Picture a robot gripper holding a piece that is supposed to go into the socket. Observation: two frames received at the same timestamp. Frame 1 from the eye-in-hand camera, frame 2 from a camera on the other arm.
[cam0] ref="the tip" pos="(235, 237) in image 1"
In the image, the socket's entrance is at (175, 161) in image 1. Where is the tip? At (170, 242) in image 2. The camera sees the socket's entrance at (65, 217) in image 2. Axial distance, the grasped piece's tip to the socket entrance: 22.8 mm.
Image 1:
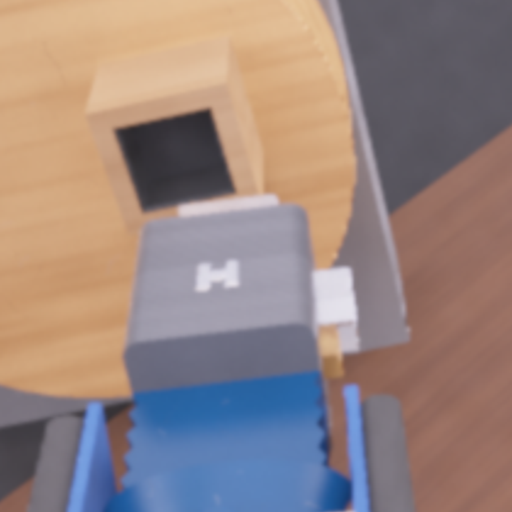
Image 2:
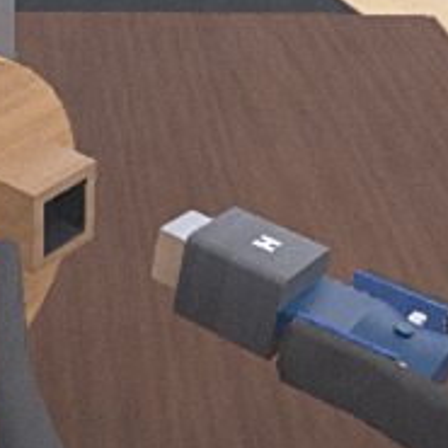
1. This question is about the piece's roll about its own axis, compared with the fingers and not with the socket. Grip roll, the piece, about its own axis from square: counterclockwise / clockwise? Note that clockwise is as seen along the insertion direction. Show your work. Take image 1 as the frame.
Across its tip, its midline runs from (190, 243) to (279, 232)
Square in the fingers, that would run from (190, 240) to (279, 234)
So it's rolled about 3° counterclockwise
So: Counterclockwise
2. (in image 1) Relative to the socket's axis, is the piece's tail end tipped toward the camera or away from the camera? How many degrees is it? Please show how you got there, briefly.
If it were straight, the piece would be seen about 31° from end-on
It's seen about 33° from end-on
Its tail end leans 33 - 31 = 2° away from the camera, so its tip points toward the camera
So: Away, 2 degrees
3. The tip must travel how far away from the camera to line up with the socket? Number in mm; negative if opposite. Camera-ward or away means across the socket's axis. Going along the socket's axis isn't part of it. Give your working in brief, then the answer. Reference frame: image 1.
Image 1: tip at (235, 237), socket at (175, 161)
Image 2: tip at (170, 242), socket at (65, 217)
Let g be the gap along the axis, d the offset away from image 1's camera, and s the offset to the right in image 1
s ≈ 9.1 mm
In image 1 it looks 8.8 mm out along the axis: 0.47 g + 0.88 d - 0.04 s = 8.8
In image 2 it looks 23.5 mm out along the axis: 0.84 g + 0.18 d + 0.51 s = 23.5
Solving: g = 22.8 mm, d = -1.8 mm
So: 1.8
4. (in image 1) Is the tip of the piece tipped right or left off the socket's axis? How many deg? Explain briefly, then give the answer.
Tip at (235, 237)
30 mm back along its center line: (231, 385)
If it were straight, that would be at (228, 378)
The difference has a component of 3.8 px right
At about 8.99 px/mm, that's 3.8 / 8.99 = 0.4 mm
Its tail end leans asin(0.4 / 30) = 1° that way, so its tip points left
So: Left, 1 degree
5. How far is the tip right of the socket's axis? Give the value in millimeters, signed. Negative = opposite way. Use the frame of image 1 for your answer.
9.1
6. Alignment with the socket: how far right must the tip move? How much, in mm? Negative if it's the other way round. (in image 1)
-9.1
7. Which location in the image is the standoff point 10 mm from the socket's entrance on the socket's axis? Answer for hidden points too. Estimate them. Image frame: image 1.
(171, 195)
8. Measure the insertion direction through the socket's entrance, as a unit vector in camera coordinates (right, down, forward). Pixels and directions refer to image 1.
[-0.05, -0.52, 0.85]
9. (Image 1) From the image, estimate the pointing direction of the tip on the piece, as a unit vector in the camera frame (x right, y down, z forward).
[-0.06, -0.55, 0.83]
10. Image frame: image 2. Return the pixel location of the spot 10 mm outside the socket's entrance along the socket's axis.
(99, 233)
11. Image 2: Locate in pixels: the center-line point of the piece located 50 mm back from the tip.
(369, 338)
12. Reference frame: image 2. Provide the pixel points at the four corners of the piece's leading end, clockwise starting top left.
(159, 228), (190, 211), (181, 256), (151, 274)
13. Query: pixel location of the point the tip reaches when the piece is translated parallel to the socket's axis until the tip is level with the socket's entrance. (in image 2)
(90, 207)
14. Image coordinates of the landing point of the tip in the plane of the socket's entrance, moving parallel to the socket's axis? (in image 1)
(238, 156)
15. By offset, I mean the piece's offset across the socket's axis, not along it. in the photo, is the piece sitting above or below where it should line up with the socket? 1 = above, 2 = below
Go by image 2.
1
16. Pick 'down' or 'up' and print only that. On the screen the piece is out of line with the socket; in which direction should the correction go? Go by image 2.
down
